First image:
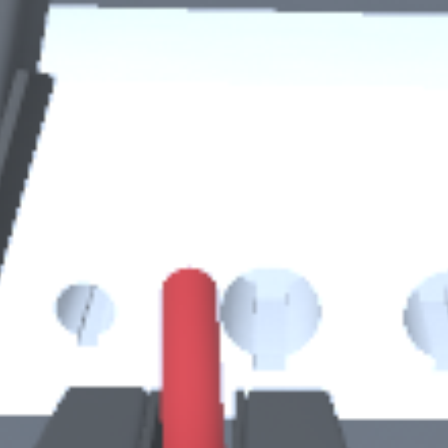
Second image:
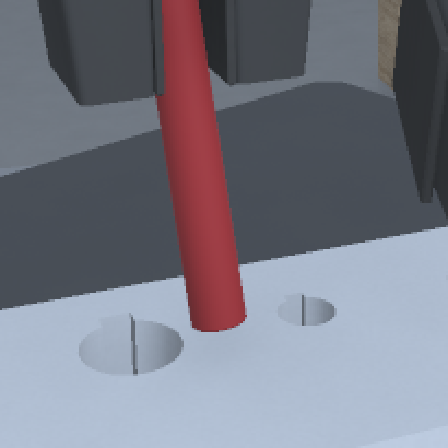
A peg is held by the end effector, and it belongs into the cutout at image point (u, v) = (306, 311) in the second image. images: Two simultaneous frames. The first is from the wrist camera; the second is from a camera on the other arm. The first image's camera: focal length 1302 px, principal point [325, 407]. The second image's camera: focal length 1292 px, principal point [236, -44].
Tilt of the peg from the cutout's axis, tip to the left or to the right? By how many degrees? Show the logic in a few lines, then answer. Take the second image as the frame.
Tip at [219, 322]
30 mm back along its center line: [185, 107]
If it were straight, that would be at [213, 114]
The difference has a component of 28.6 px to the left
At about 7.5 px/mm, that's 28.6 / 7.5 = 3.8 mm
Its rear end leans asin(3.8 / 30) = 7° that way, so its tip points to the right
Final answer: Right, 7°

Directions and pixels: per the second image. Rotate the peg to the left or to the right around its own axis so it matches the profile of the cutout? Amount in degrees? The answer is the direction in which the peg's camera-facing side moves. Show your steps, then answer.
Across its tip, its midline runs from [193, 329] to [245, 315]
Matched to the cutout, that would run from [193, 329] to [245, 315]
So it's rolled about 0°
Final answer: 0°

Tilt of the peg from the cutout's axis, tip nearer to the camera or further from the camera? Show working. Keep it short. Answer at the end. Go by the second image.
If it were straight, the peg would be seen about 61° from end-on
It's seen about 70° from end-on
Its rear end leans 70 - 61 = 9° further from the camera, so its tip points nearer to the camera
Final answer: Nearer

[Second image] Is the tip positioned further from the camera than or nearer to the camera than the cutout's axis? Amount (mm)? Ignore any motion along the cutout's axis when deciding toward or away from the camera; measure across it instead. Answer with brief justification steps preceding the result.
The second image: tip at [219, 322], cutout at [306, 311]
The first image: tip at [189, 289], cutout at [85, 310]
Let g be the gap along the axis, d the offset away from the second image's camera, and s the offset to the right in the second image
s ≈ -12.3 mm
In the second image it looks -1.4 mm out along the axis: 0.88 g + 0.48 d + 0.02 s = -1.4
In the first image it looks -7.0 mm out along the axis: 0.44 g + 0.9 d - 0.03 s = -7.0
Solving: g = 4.3 mm, d = -10.3 mm
Final answer: Nearer, 10.3 mm

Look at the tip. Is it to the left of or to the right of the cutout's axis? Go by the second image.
Left

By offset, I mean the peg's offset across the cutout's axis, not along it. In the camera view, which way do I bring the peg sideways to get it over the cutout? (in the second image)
To the right

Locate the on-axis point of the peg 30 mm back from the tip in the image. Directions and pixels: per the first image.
[192, 431]

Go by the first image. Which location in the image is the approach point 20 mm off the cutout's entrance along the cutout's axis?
[65, 376]

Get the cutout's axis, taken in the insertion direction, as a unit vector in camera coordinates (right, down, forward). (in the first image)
[-0.03, -0.49, 0.87]

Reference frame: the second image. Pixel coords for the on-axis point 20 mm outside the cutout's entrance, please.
[304, 182]

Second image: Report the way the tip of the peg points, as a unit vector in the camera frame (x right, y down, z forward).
[0.15, 0.99, 0.07]

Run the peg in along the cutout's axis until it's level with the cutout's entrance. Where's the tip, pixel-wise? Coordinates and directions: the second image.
[220, 349]

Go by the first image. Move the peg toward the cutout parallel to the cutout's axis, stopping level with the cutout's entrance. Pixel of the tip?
[191, 277]
